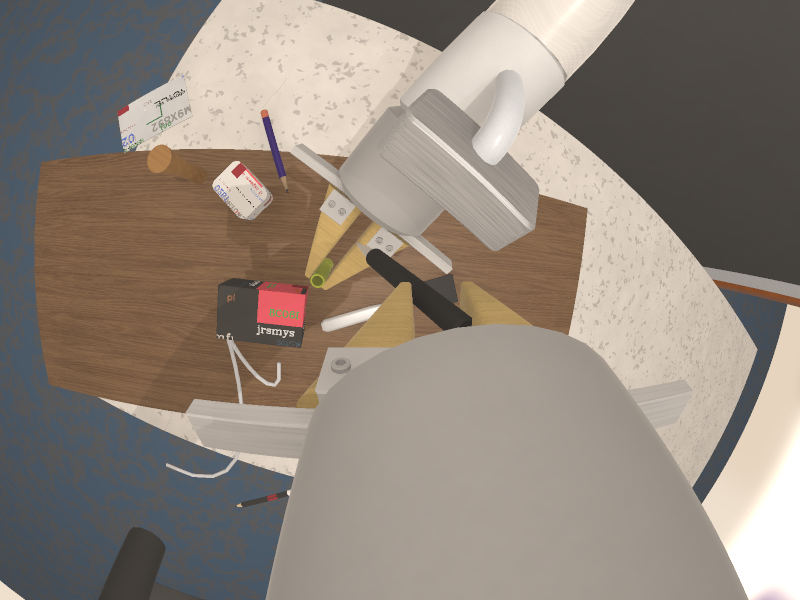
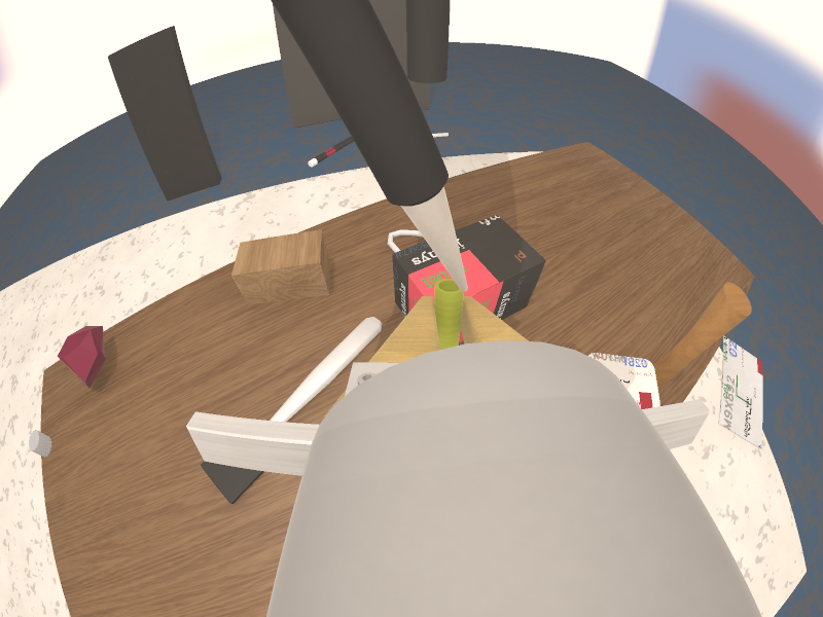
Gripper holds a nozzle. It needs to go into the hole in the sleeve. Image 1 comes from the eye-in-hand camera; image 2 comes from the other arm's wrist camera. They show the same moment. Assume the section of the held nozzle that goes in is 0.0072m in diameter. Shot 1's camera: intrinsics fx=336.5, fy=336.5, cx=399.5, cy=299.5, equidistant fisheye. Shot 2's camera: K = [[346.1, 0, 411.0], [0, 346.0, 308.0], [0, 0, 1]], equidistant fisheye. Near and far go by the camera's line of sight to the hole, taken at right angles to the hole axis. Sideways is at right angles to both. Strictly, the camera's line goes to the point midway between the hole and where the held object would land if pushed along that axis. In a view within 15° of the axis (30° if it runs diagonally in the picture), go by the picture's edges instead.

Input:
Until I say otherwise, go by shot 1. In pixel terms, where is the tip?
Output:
[357, 243]
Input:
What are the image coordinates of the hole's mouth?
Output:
[317, 281]
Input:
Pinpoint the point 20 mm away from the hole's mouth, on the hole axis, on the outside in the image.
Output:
[310, 293]
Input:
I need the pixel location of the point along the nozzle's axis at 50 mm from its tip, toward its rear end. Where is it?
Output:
[398, 276]
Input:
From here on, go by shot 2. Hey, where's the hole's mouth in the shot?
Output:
[449, 285]
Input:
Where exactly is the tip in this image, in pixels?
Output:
[464, 288]
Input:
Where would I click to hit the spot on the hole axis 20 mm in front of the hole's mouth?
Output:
[453, 232]
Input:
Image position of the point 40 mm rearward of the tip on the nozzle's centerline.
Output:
[368, 87]
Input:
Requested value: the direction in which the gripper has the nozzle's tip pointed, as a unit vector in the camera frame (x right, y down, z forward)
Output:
[0.38, 0.58, 0.72]
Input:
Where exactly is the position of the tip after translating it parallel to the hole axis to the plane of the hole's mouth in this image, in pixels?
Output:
[453, 388]
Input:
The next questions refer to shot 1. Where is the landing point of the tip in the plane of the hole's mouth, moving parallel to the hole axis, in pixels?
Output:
[362, 231]
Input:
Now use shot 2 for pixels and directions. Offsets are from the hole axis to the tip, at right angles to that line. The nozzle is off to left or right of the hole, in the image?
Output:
Right
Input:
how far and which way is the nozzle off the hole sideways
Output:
3.6 mm right
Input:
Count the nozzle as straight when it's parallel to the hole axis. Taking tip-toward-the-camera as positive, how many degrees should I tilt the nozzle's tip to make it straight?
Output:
20 degrees
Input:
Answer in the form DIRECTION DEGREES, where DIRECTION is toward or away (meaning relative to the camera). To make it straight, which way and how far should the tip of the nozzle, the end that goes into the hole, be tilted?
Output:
toward 20
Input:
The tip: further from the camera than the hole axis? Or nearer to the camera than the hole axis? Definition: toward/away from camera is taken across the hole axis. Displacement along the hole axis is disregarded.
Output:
nearer
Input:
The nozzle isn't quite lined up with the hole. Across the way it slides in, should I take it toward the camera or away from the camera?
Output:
away
